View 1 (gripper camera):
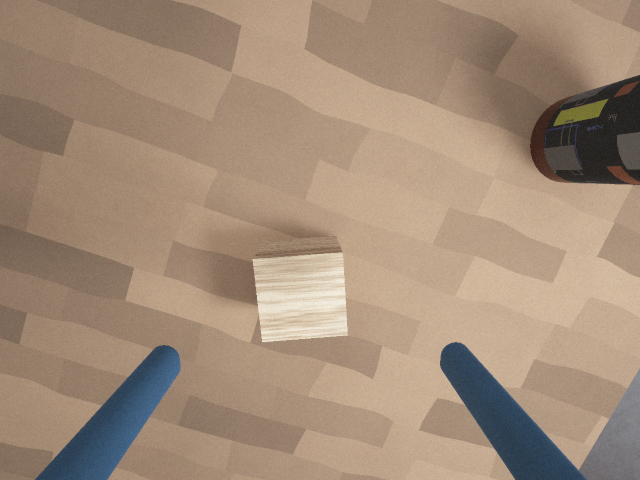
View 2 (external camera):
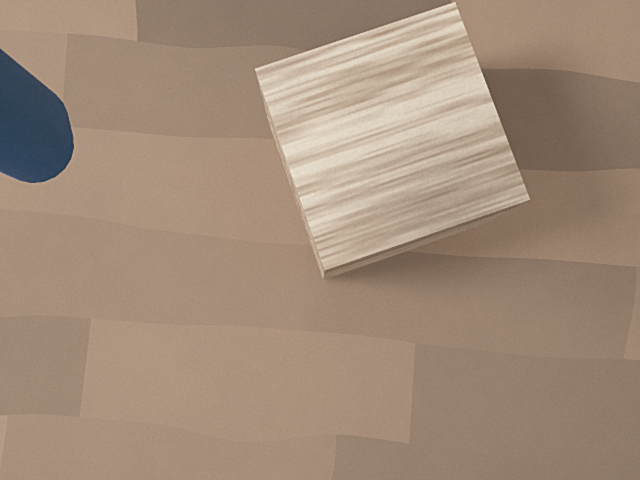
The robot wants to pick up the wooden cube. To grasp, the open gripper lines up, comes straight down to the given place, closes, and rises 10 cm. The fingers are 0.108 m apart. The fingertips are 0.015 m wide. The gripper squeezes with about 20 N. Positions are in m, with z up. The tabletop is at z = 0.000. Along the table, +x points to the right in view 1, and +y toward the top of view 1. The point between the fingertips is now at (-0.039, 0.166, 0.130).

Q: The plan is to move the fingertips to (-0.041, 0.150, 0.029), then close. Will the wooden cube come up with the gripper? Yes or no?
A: Yes

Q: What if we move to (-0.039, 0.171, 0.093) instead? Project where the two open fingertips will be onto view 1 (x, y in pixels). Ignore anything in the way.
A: (209, 311) and (412, 309)

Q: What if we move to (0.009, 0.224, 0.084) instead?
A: (299, 209) and (501, 209)

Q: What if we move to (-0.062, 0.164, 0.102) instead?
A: (157, 331) and (372, 329)

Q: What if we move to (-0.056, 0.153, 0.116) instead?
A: (158, 367) and (388, 365)

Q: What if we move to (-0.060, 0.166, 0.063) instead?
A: (190, 299) and (363, 298)

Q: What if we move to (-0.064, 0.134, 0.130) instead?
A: (128, 428) and (376, 424)

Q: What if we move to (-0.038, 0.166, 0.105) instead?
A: (204, 330) and (420, 328)

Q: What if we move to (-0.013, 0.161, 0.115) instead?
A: (251, 350) and (479, 348)
